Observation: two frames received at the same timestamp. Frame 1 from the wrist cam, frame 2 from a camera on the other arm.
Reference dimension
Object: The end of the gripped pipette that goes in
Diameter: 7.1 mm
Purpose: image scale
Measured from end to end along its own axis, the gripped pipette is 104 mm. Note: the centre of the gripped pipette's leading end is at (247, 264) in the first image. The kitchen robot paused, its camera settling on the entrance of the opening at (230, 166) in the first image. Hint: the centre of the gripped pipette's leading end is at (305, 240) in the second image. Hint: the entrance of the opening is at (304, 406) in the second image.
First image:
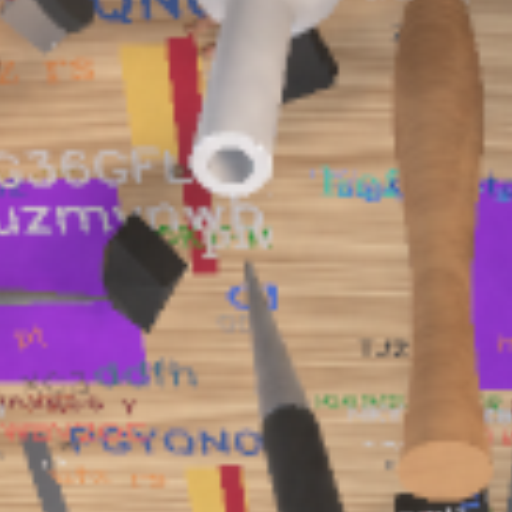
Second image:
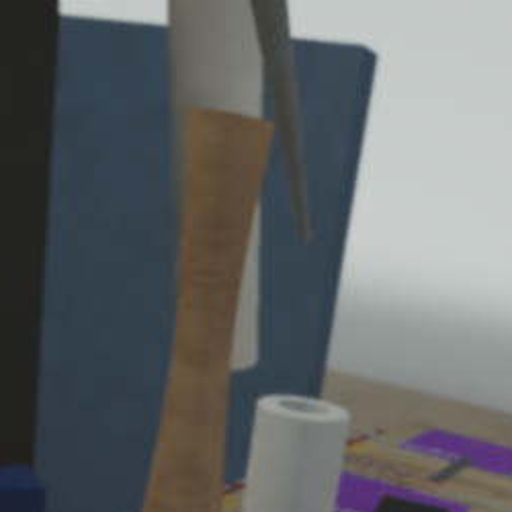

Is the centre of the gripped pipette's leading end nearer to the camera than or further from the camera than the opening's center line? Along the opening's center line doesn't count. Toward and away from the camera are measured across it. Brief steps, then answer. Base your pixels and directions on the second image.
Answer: The second image: tip at (305, 240), opening at (304, 406)
The first image: tip at (247, 264), opening at (230, 166)
Let g be the gap along the axis, d the offset away from the second image's camera, and s the offset to the right in the second image
s ≈ -3.7 mm
In the second image it looks 23.8 mm out along the axis: 0.98 g + 0.2 d = 23.8
In the first image it looks 5.4 mm across the axis (right is positive): 0.59 d - 0.81 s = 5.4
Solving: g = 23.5 mm, d = 4.1 mm
So: Further
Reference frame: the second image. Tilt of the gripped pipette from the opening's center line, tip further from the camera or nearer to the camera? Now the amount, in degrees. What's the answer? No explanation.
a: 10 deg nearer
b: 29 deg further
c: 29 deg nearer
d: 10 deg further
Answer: d
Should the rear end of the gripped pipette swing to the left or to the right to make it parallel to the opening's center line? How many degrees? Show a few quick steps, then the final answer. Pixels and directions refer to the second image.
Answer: Tip at (305, 240)
20 mm back along its center line: (282, 89)
If it were straight, that would be at (328, 89)
The difference has a component of 45.0 px to the left
At about 7.32 px/mm, that's 45.0 / 7.32 = 6.1 mm
Its rear end leans asin(6.1 / 20) = 18° that way, so its tip points to the right
So: Right, 18 deg
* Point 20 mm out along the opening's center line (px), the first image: (217, 240)
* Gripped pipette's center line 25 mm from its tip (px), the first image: (265, 336)
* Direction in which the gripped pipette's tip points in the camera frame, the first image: [-0.22, -0.59, 0.78]
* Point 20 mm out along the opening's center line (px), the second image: (326, 270)
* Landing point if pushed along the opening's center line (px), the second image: (281, 397)
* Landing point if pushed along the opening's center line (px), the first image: (260, 175)
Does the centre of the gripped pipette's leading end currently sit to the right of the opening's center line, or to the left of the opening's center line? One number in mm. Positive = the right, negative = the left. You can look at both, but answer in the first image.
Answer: 5.4
